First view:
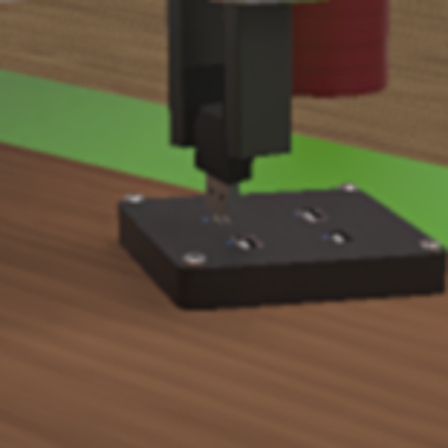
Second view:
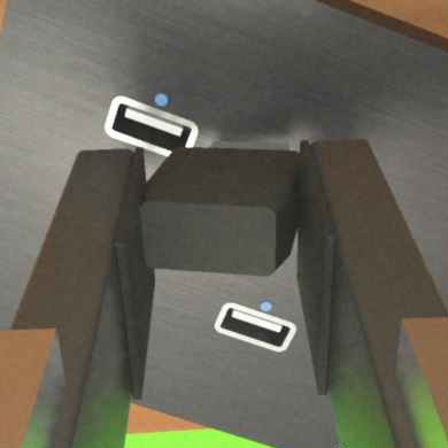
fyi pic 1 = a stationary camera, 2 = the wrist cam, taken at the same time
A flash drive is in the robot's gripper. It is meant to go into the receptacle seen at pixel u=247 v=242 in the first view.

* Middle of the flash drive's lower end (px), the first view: x=221, y=209
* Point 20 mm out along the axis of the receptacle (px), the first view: x=247, y=177
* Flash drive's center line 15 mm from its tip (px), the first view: x=223, y=164
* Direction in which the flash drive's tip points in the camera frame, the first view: [-0.05, 0.89, 0.45]
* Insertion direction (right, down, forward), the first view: [-0.01, 0.96, 0.29]
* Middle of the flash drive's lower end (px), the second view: x=251, y=155
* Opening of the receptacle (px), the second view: x=151, y=129
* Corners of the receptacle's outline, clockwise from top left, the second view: x=119, y=101, x=192, y=128, x=182, y=155, x=110, y=130
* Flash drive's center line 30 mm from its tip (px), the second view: x=210, y=232
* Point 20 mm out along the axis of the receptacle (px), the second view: x=134, y=178
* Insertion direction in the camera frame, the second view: [0.08, -0.51, 0.86]
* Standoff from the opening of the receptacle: 6.7 mm
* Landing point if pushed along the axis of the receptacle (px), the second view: x=251, y=140
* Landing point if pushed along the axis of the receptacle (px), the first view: x=221, y=230

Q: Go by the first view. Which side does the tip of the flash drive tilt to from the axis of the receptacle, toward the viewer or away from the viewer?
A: Away

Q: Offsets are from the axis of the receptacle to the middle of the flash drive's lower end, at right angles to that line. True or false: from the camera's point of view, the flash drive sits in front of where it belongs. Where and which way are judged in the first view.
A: False

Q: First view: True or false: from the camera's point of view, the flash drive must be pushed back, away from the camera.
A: False

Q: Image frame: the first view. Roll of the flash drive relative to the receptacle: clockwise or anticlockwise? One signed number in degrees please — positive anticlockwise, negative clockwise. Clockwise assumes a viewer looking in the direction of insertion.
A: 22

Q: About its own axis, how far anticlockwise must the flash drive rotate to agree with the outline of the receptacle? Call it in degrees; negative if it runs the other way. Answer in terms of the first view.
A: -22

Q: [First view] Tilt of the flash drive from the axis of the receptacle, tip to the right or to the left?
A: Left

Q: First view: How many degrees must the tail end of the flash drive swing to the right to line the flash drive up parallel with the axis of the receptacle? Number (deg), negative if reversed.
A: -2

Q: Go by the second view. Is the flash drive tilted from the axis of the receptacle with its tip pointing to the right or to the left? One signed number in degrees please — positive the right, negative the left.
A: 10

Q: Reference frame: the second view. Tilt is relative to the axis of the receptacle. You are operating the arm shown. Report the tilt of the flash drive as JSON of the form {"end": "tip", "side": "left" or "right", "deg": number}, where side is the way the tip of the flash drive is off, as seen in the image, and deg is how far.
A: {"end": "tip", "side": "right", "deg": 10}
